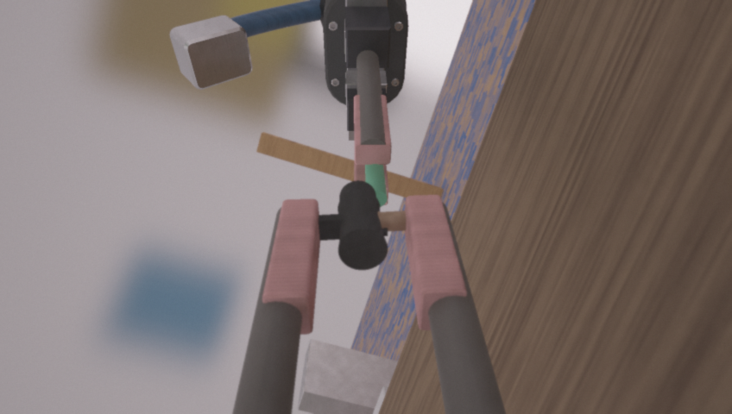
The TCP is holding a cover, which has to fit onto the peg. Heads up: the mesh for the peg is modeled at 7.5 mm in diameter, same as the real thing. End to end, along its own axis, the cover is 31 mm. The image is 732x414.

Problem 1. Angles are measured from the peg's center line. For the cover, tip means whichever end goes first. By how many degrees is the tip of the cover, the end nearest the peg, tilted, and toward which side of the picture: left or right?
2° to the left

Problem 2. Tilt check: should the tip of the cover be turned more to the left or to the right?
right

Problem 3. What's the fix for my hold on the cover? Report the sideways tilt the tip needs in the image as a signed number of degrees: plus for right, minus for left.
2°

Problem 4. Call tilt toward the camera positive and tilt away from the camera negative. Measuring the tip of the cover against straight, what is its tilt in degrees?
-7°

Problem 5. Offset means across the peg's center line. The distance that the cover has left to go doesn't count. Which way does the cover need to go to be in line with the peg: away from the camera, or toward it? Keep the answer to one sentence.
It needs to go away from the camera.

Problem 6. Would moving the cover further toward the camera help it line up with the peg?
No

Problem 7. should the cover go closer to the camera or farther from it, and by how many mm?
farther from the camera, 9.6 mm

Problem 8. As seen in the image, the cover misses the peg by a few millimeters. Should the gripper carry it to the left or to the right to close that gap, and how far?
To the right, 6.5 mm

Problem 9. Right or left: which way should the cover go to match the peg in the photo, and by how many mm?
Right, 6.5 mm

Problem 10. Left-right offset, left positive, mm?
6.5 mm
